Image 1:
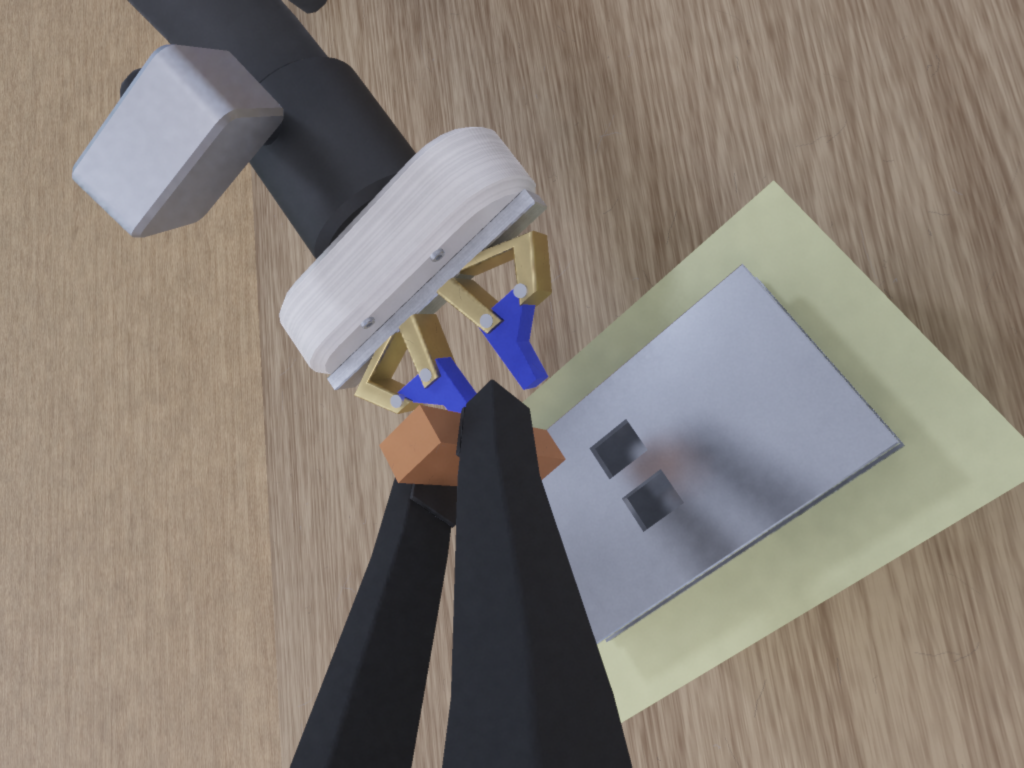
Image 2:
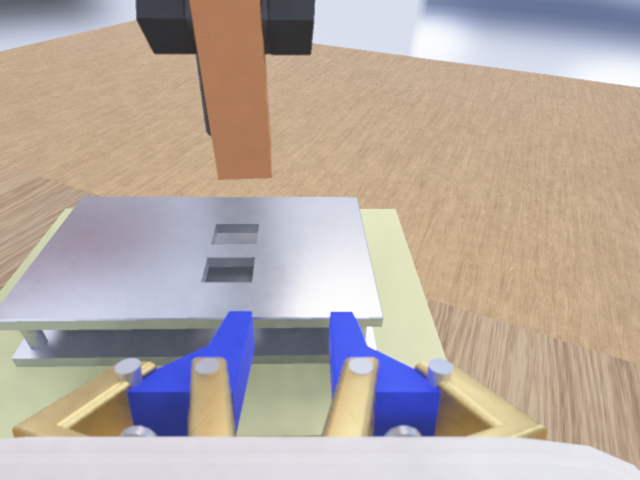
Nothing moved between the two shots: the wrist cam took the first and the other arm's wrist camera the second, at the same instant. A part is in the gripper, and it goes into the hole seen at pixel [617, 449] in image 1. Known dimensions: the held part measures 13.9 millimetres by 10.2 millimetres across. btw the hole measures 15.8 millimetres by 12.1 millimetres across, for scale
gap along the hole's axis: 36.7 mm

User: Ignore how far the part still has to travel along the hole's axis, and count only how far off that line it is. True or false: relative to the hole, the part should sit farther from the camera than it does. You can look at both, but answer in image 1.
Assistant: False

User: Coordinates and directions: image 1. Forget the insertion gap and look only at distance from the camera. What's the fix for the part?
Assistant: Move it toward the camera.
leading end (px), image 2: (246, 169)
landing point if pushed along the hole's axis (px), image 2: (254, 270)

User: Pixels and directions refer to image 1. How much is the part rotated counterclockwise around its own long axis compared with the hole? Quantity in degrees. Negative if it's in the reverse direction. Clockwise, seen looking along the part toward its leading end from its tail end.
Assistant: 2
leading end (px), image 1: (538, 460)

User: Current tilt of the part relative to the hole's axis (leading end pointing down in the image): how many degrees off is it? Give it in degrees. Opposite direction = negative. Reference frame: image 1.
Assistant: 2

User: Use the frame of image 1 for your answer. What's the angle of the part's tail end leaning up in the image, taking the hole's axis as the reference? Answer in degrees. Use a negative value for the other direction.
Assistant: 2
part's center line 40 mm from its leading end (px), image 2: (227, 2)
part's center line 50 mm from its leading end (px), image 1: (420, 445)
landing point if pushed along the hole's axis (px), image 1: (597, 462)

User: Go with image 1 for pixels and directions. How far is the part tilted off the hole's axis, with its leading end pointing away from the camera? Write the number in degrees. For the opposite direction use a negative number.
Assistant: 0
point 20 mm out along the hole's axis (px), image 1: (589, 446)
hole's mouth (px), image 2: (228, 269)
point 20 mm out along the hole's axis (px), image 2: (222, 218)
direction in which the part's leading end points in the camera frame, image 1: [0.54, 0.15, 0.83]
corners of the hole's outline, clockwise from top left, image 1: (589, 448), (626, 418), (647, 450), (609, 479)

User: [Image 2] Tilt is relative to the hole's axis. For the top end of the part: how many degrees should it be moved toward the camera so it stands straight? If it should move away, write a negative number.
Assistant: -2°
